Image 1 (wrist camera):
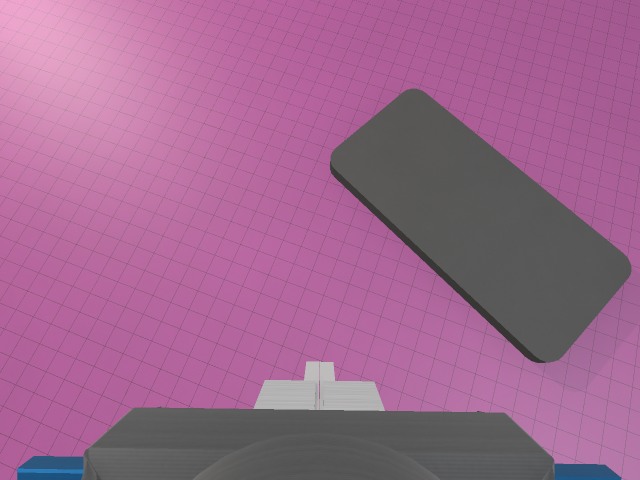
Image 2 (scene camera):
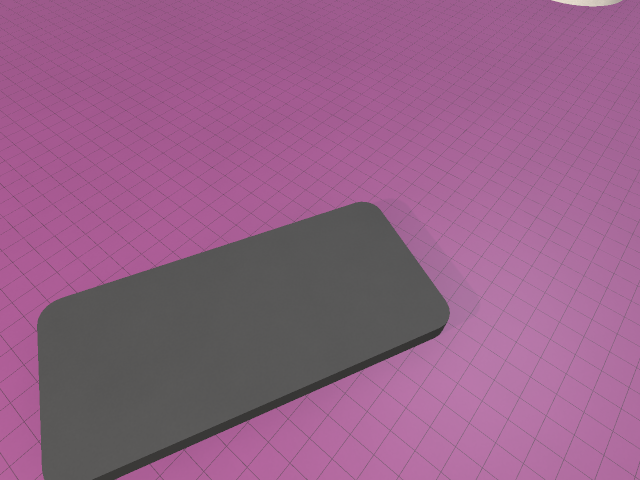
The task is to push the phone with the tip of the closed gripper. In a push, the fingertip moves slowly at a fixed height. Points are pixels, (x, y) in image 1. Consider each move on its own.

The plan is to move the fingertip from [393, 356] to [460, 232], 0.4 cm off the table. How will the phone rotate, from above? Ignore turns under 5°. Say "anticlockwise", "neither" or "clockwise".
neither

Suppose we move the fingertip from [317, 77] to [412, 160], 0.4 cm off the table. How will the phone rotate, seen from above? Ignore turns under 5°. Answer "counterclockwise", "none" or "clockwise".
none

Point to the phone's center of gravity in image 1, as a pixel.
[470, 212]

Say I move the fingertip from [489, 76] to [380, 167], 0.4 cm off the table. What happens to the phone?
It slides, and turns counterclockwise by about 35° (seen from above).

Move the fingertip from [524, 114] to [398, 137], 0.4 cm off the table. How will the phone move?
It slides, and turns counterclockwise by about 25° (seen from above).

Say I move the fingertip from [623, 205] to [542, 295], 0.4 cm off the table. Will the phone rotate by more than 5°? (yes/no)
yes

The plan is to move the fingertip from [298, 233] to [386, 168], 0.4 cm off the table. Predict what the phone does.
It slides, and turns clockwise by about 20° (seen from above).

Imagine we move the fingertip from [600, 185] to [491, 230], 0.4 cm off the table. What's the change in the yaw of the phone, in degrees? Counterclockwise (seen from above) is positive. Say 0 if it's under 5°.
-26

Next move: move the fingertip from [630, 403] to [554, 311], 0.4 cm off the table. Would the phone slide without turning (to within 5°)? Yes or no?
Yes

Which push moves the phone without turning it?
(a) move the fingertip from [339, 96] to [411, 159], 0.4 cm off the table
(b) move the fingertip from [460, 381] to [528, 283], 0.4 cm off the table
(a)
